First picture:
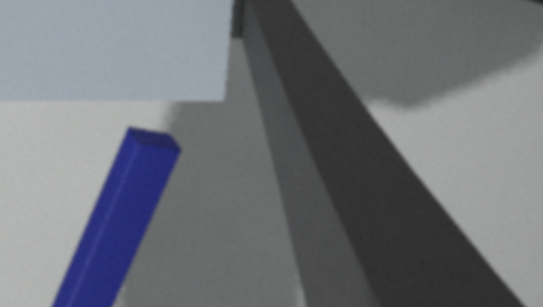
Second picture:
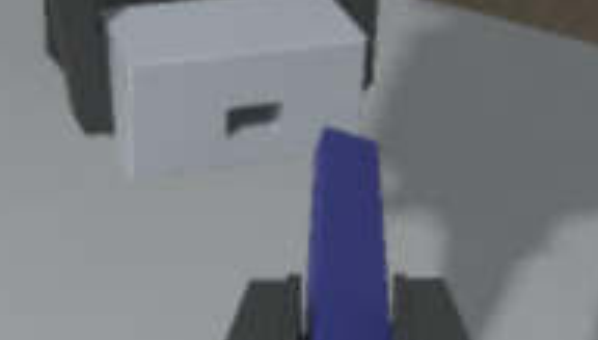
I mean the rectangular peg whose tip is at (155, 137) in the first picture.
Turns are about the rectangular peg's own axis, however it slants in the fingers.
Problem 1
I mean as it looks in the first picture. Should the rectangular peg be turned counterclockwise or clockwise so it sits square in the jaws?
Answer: Clockwise
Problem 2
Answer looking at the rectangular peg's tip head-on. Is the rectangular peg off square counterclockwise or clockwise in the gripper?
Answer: Counterclockwise
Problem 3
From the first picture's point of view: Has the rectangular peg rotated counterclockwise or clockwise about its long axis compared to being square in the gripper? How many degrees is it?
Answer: Counterclockwise, 19°
